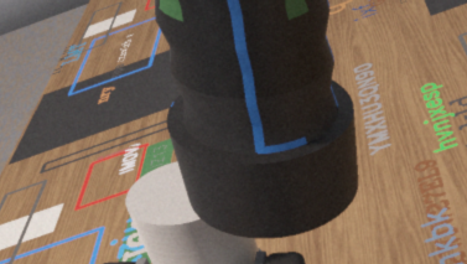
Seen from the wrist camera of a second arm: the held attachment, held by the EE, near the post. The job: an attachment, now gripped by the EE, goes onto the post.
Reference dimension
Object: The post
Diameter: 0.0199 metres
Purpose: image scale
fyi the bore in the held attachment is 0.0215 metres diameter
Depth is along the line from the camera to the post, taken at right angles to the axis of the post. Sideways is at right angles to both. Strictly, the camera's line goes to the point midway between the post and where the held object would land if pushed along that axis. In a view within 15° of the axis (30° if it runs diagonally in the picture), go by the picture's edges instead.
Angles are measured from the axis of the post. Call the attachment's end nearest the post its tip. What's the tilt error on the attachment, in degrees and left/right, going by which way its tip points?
3.2° left
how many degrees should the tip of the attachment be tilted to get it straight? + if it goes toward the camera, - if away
+2.0°
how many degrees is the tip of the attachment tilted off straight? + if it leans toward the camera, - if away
-2.0°
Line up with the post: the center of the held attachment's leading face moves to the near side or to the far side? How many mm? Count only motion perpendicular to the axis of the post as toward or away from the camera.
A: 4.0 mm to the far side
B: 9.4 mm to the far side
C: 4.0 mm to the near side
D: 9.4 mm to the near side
B
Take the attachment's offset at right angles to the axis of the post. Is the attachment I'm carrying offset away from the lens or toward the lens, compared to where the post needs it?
It's offset toward the lens.
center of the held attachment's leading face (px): (275, 184)
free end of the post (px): (182, 190)
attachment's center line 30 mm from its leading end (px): (245, 16)
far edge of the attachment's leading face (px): (258, 140)
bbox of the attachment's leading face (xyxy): [189, 138, 358, 239]
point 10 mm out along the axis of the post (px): (164, 143)
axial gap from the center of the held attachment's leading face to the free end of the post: 2.8 mm
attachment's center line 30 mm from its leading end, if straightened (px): (232, 15)
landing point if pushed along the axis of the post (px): (278, 197)
